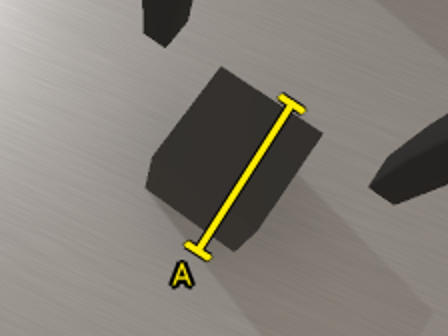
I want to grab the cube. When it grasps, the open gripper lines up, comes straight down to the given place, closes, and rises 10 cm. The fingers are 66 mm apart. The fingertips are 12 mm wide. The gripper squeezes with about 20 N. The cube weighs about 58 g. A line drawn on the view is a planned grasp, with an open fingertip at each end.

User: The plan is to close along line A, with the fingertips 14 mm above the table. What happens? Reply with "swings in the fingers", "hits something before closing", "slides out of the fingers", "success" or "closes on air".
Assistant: success
